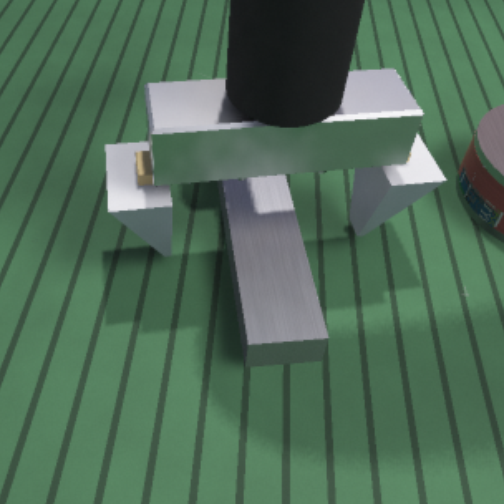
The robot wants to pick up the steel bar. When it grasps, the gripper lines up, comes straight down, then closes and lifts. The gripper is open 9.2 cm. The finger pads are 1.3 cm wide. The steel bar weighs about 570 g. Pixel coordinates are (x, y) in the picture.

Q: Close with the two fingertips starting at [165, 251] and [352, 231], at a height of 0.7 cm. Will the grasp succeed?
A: Yes
